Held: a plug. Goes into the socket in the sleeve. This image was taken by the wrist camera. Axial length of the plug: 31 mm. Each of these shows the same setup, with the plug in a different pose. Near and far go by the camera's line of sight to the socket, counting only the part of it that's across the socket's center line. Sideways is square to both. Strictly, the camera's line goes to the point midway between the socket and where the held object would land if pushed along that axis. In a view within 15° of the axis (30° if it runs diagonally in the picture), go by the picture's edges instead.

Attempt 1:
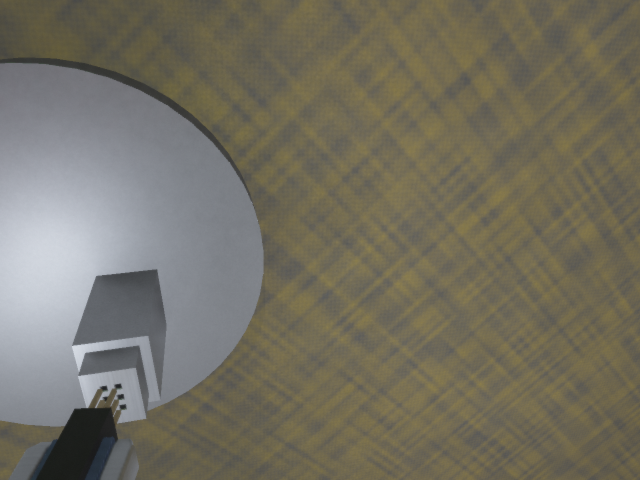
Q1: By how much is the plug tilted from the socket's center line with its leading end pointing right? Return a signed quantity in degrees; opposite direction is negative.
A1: 10.0
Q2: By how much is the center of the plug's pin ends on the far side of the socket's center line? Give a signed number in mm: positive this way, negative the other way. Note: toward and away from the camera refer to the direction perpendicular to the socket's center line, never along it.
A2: -2
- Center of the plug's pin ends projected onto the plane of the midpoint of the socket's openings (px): x=112, y=390
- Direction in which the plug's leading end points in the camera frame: [-0.05, -0.43, 0.90]

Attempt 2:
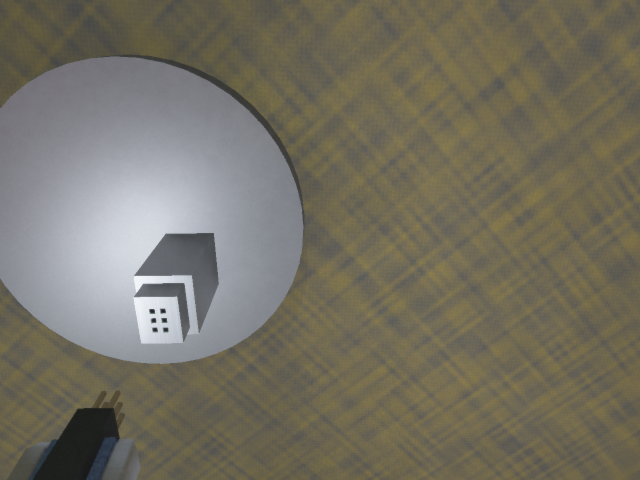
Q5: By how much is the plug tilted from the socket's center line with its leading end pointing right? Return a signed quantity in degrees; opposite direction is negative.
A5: 0.0
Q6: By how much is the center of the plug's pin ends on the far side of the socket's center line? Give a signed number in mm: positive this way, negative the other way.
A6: 0
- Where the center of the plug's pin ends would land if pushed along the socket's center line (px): x=159, y=320
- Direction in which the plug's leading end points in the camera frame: [-0.02, -0.38, 0.93]

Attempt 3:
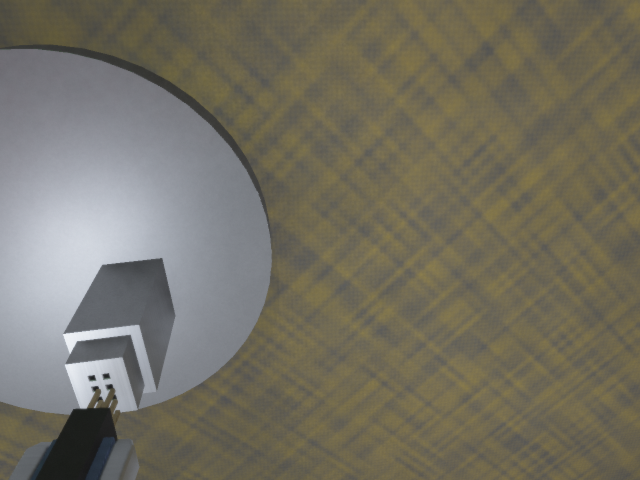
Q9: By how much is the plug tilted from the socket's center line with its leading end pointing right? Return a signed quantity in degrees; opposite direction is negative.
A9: 3.8
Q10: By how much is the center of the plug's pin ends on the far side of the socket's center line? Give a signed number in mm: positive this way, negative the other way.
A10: 1
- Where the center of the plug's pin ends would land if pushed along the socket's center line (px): x=111, y=393
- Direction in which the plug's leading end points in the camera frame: [-0.06, -0.43, 0.90]

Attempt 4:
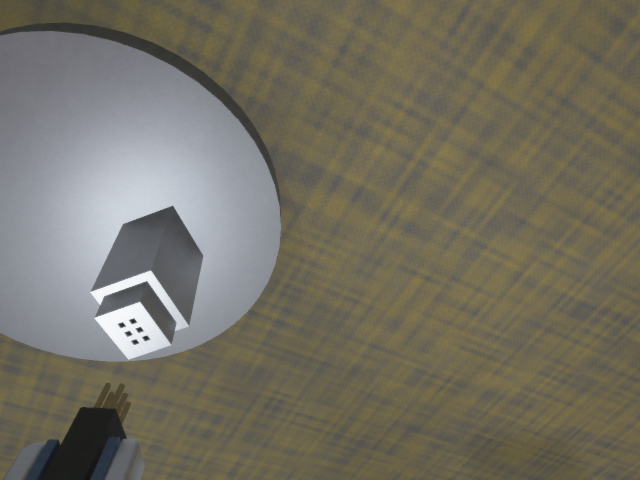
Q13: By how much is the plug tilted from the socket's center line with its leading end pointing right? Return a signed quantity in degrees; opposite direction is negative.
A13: 6.5
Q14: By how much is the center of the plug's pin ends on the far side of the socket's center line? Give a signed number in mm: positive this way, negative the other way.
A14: 1
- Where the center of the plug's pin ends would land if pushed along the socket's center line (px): x=137, y=336
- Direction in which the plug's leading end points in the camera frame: [0.06, -0.58, 0.81]

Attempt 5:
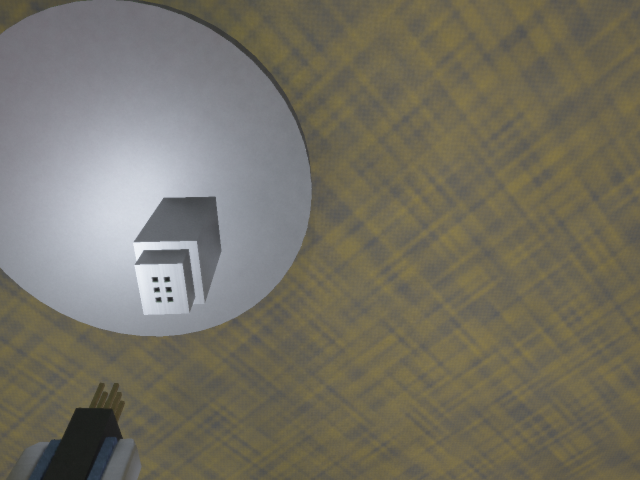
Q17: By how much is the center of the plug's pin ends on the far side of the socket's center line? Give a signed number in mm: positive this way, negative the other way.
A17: 8
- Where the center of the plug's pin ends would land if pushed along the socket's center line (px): x=148, y=317
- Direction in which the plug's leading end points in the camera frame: [0.01, -0.60, 0.80]

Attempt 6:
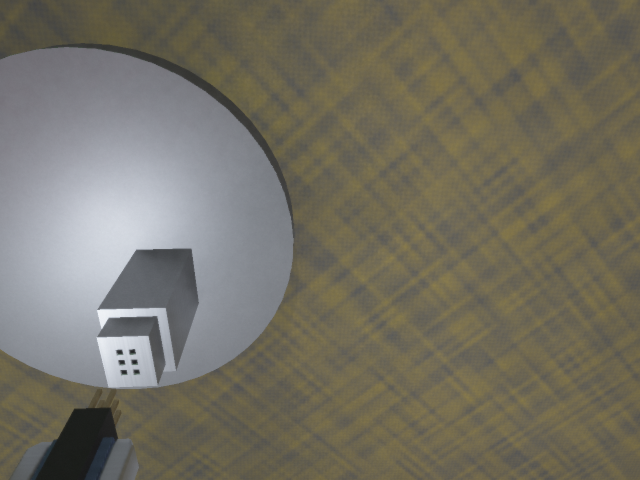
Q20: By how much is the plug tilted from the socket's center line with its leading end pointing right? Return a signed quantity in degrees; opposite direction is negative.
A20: 0.0
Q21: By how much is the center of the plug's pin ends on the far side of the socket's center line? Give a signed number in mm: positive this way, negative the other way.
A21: 0
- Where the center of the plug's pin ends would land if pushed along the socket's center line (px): x=128, y=362
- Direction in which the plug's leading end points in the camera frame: [-0.05, -0.43, 0.90]

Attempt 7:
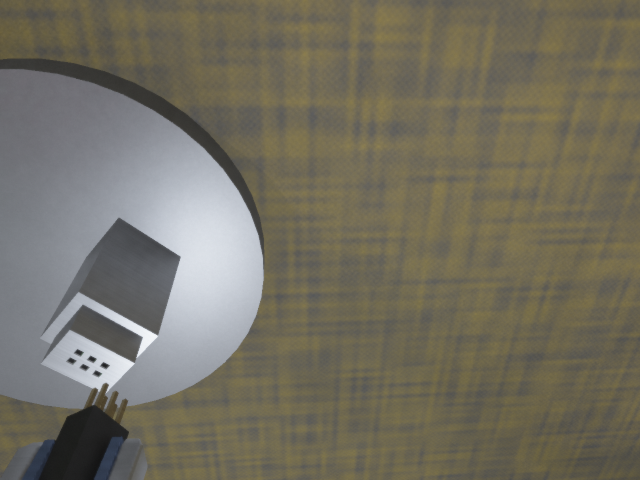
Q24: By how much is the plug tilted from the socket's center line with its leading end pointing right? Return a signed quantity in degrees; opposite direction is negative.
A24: 1.8
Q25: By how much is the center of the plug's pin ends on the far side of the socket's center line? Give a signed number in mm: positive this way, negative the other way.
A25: 4
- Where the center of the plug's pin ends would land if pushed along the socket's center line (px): x=113, y=385
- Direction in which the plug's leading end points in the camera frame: [-0.03, -0.56, 0.83]

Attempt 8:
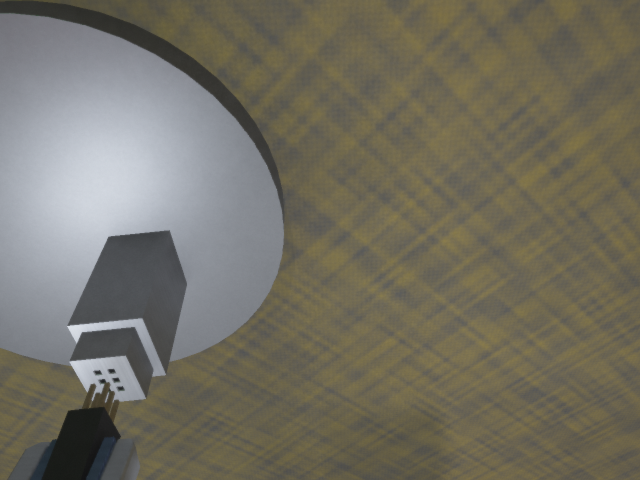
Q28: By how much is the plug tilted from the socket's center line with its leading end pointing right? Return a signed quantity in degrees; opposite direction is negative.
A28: -0.1
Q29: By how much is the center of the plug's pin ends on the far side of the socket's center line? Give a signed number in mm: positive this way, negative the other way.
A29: 0
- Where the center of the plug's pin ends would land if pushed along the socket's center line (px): x=109, y=381
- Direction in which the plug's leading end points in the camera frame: [-0.06, -0.60, 0.80]
